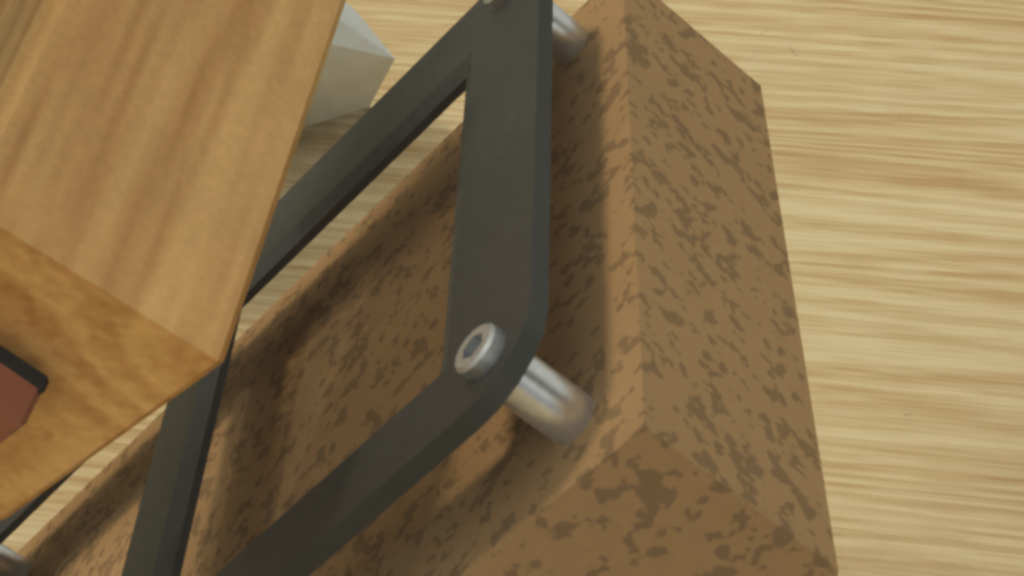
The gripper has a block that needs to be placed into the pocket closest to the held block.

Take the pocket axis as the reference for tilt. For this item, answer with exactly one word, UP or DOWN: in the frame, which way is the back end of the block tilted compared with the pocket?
DOWN
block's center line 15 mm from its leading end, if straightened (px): (61, 151)
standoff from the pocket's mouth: 17 mm
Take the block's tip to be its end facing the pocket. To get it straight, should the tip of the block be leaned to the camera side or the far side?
Lean it 2° to the camera side.
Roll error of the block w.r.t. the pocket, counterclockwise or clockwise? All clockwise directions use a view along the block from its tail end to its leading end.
clockwise
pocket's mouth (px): (314, 328)
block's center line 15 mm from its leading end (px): (58, 157)
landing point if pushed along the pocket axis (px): (314, 330)
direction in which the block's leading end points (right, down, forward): [0.76, 0.52, 0.40]
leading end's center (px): (185, 238)
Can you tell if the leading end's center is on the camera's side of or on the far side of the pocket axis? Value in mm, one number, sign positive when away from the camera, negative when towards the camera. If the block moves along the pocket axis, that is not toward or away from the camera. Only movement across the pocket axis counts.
0
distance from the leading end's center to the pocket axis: 0 mm
